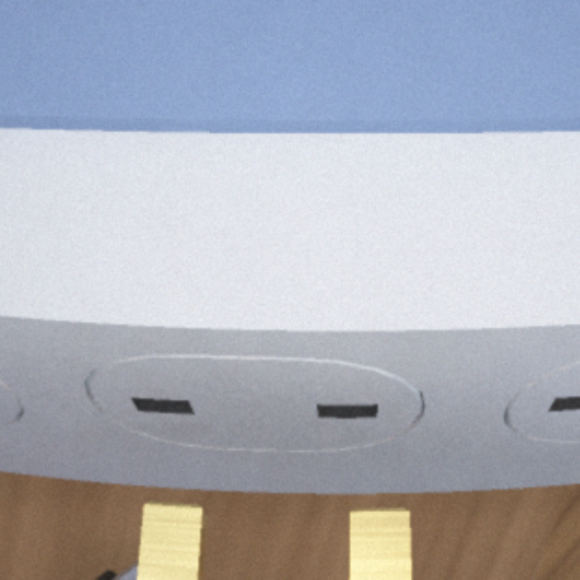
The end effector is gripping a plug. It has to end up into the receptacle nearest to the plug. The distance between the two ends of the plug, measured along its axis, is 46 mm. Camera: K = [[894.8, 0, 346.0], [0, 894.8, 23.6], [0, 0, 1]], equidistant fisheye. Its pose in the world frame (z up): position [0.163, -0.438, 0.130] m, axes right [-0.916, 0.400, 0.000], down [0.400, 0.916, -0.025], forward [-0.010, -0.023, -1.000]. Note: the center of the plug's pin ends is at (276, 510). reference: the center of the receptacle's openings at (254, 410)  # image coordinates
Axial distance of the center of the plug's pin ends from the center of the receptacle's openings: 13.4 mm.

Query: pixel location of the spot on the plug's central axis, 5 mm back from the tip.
(275, 554)

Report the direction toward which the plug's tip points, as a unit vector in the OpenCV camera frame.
[0.00, -0.70, 0.71]

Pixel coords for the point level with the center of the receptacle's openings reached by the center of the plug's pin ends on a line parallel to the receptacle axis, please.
(280, 400)

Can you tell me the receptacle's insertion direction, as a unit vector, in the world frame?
[-0.29, -0.66, -0.69]

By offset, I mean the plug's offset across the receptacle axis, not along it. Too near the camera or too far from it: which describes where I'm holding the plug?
Too near the camera.

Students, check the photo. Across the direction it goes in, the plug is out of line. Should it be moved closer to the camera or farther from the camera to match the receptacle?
Farther

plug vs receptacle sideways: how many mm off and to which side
3.0 mm, right

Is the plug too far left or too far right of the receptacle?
right

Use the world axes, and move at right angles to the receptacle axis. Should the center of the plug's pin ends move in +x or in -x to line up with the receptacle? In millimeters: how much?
4.1 mm +x

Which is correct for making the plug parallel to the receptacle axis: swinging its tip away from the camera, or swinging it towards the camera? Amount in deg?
0°

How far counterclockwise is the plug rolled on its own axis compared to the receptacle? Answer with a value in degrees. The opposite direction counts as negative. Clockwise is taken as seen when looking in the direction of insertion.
0

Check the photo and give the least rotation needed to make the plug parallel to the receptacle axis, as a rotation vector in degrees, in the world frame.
[0, 0, 0]

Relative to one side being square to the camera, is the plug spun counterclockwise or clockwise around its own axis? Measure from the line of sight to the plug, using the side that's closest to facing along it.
Counterclockwise

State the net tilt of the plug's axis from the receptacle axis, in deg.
0
